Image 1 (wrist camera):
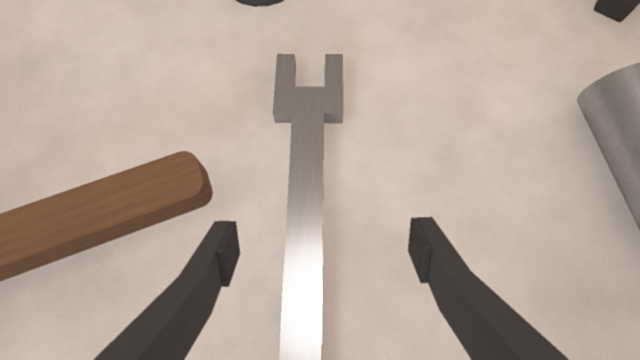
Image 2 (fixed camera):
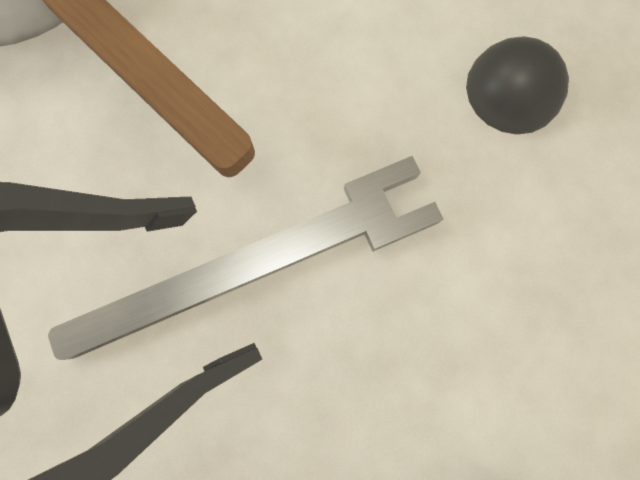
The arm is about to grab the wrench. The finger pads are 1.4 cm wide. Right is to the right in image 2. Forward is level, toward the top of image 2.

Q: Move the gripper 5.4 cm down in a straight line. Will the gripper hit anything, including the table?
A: Yes.
